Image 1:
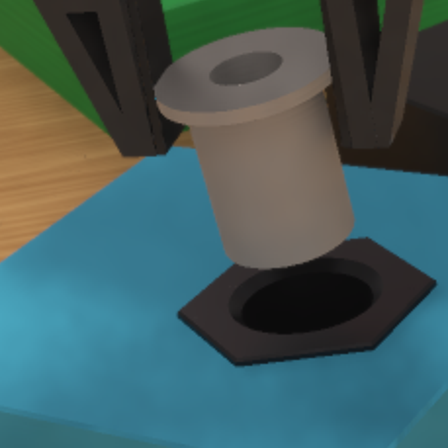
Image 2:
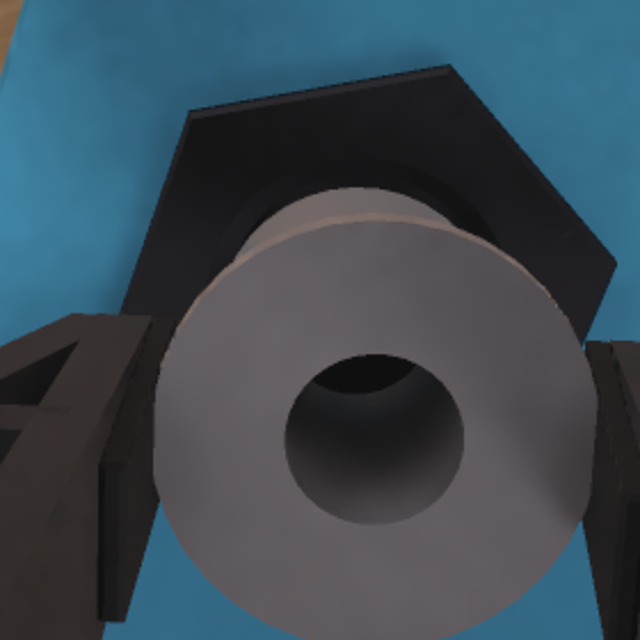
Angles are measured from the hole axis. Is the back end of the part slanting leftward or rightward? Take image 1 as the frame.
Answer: It slants leftward.
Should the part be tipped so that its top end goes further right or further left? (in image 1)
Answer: right
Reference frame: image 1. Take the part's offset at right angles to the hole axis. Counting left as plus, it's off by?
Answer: 0.8 mm
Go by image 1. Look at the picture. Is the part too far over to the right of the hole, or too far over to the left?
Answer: left
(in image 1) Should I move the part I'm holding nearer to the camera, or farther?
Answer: I should move it farther.
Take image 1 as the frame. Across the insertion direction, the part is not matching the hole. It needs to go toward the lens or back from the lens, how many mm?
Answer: Back from the lens, 2.4 mm.
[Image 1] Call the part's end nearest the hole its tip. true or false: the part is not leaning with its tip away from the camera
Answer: false
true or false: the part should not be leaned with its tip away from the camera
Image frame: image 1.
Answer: true
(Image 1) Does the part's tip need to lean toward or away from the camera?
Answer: It needs to lean toward the camera.
